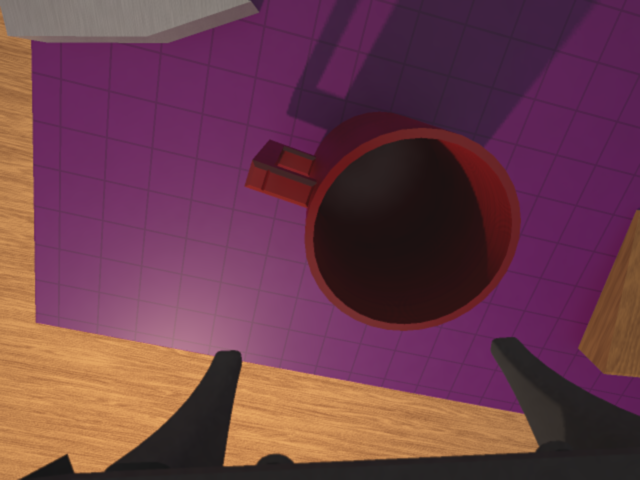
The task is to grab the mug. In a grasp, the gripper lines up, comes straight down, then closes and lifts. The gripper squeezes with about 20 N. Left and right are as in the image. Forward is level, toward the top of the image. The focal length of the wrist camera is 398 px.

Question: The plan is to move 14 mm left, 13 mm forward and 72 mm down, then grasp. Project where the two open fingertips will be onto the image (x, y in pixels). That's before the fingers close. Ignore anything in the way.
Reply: (234, 221) and (389, 213)

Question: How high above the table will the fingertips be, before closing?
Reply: 95 mm

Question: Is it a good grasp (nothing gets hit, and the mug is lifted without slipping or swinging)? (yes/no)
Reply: yes

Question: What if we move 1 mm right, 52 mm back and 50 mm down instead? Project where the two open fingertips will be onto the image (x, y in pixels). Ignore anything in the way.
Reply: (274, 384) and (425, 377)
